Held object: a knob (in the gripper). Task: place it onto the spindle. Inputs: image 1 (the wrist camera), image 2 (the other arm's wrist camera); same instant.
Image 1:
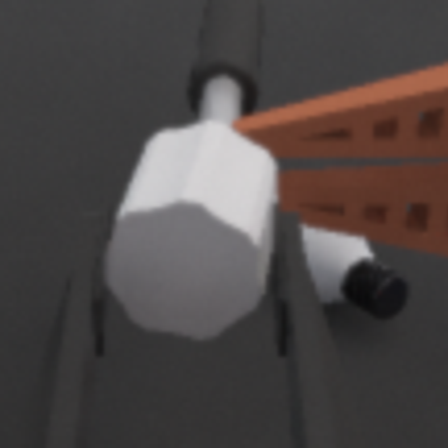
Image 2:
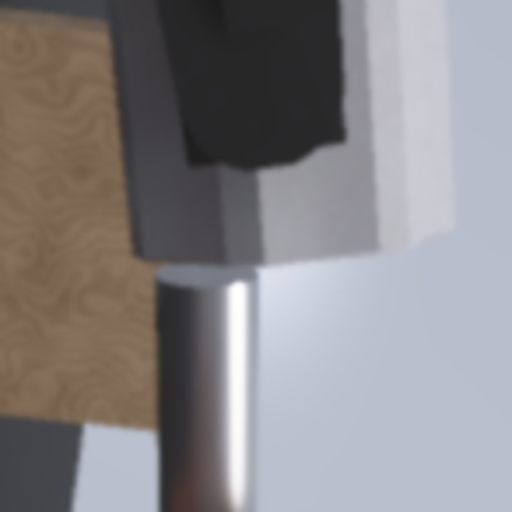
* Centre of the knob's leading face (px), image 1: (207, 187)
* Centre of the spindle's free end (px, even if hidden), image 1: (205, 215)
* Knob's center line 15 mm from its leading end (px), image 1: (190, 241)
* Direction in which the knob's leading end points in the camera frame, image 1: [0.16, -0.45, 0.88]
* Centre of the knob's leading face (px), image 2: (291, 239)
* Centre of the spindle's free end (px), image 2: (206, 273)
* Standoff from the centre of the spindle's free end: 2.4 mm
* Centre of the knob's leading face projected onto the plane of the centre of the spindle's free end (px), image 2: (290, 274)
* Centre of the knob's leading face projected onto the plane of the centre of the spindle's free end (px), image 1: (208, 180)
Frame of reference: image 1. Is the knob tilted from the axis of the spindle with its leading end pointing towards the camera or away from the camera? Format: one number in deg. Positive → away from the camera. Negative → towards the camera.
-5.4
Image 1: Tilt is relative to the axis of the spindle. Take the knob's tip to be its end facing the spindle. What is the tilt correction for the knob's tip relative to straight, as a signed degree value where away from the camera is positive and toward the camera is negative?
+5.4°
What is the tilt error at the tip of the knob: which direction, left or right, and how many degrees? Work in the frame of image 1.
Right, 4.5°
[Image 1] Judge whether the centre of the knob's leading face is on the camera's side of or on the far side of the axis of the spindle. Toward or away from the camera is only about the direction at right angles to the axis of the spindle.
Camera's side
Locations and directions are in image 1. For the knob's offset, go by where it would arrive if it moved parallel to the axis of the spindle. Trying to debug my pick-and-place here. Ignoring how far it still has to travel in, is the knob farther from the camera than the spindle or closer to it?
Closer
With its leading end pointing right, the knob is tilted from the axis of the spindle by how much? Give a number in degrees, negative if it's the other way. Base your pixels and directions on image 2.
5.2
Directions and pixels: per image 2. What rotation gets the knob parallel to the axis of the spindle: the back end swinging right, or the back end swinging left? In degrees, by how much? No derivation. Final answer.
Right, 5.2 deg
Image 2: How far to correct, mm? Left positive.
5.7 mm
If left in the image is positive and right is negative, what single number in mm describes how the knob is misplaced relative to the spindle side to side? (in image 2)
-5.7 mm
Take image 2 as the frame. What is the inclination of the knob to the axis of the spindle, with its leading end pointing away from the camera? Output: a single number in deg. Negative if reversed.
-4.7
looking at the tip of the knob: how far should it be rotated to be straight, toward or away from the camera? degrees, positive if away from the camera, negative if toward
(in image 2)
+4.7°
